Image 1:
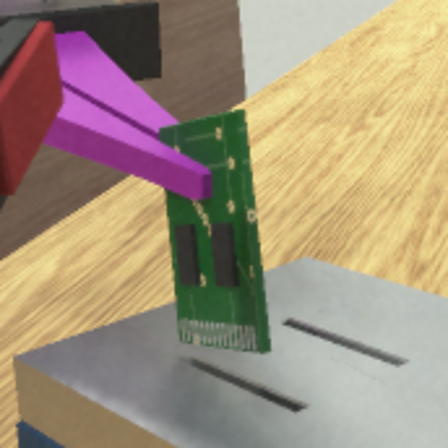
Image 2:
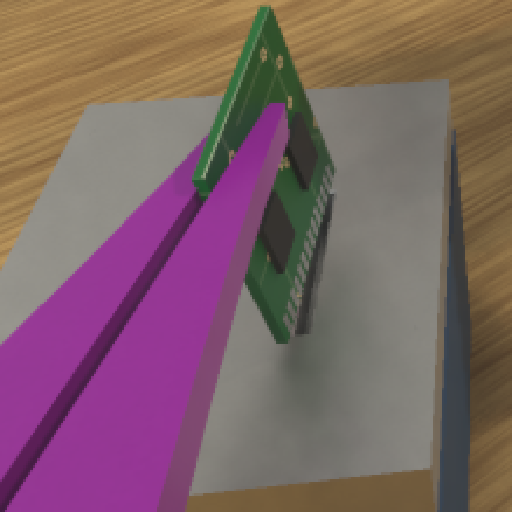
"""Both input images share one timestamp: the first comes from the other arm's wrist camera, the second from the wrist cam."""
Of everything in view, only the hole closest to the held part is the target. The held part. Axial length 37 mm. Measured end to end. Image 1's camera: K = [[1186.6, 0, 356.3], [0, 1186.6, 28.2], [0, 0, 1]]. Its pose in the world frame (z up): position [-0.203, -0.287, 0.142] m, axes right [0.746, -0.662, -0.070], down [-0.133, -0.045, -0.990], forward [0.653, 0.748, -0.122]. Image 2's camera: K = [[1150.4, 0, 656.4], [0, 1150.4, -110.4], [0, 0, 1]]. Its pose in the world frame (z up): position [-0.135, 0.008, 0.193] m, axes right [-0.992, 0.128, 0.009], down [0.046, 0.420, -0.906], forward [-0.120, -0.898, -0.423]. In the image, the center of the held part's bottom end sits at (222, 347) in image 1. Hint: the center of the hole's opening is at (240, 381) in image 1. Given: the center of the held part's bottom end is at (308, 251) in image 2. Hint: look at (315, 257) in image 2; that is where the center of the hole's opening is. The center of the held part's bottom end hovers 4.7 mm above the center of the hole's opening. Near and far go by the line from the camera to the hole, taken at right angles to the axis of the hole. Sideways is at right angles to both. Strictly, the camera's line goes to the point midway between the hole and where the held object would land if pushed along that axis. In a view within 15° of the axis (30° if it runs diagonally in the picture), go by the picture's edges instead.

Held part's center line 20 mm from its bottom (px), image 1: (209, 222)
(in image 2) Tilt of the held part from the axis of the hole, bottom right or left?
Right
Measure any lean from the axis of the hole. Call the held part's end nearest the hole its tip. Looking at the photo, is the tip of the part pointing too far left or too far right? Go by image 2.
It's pointing too far right.
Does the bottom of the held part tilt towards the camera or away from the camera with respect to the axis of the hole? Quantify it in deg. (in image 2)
10 degrees away
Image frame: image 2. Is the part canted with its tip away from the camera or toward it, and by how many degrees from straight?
Tip away from the camera, 10°
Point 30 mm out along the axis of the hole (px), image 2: (291, 97)
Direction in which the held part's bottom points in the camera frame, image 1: [0.12, 0.99, -0.11]
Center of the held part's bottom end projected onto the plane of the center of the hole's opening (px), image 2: (312, 275)
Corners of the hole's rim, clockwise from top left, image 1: (180, 358), (190, 354), (307, 405), (296, 410)
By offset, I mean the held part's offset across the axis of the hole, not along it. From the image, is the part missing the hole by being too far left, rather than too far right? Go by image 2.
Yes
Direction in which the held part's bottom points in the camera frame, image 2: [0.08, 0.79, 0.61]
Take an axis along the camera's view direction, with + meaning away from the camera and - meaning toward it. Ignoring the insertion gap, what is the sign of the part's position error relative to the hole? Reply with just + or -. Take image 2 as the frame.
-
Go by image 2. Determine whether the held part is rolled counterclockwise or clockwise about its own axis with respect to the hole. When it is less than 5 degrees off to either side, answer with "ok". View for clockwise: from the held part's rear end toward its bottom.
Clockwise
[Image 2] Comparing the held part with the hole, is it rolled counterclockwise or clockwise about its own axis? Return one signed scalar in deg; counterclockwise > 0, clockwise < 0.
-8
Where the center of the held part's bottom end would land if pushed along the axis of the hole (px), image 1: (225, 374)
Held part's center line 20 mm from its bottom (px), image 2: (270, 167)
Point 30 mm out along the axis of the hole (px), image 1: (224, 197)
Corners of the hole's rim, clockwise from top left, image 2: (320, 192), (333, 191), (309, 332), (293, 333)
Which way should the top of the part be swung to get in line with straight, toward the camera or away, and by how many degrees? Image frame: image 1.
Toward the camera, 14°
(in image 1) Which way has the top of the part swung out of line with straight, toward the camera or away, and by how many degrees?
Away from the camera, 14°
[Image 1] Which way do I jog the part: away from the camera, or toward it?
toward
